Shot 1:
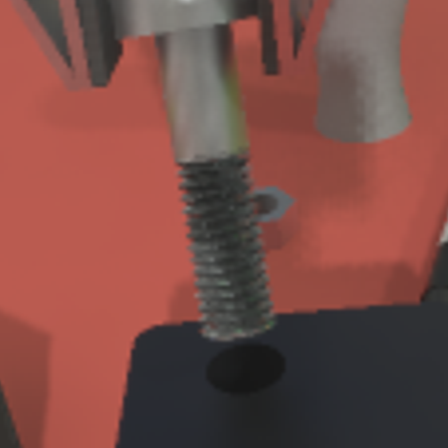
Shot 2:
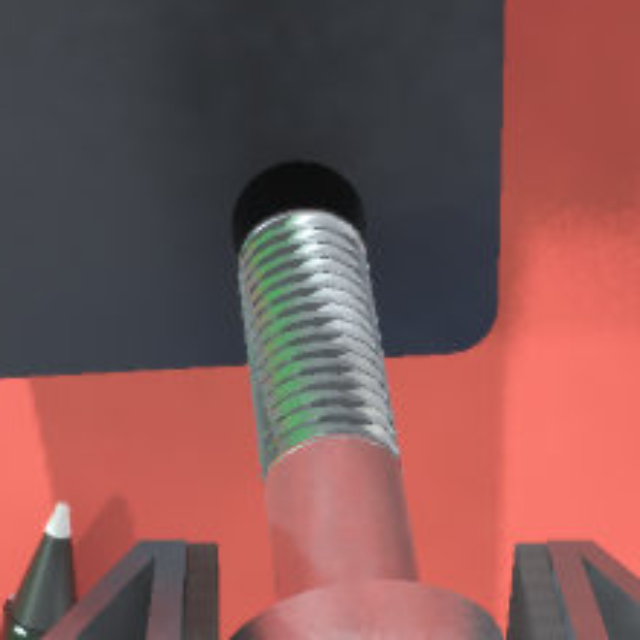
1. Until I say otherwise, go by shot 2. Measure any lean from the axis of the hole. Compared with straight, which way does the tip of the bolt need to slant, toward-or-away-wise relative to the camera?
Away from the camera
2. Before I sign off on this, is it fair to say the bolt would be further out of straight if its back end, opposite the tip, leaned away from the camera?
Yes
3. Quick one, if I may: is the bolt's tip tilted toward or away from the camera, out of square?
Toward
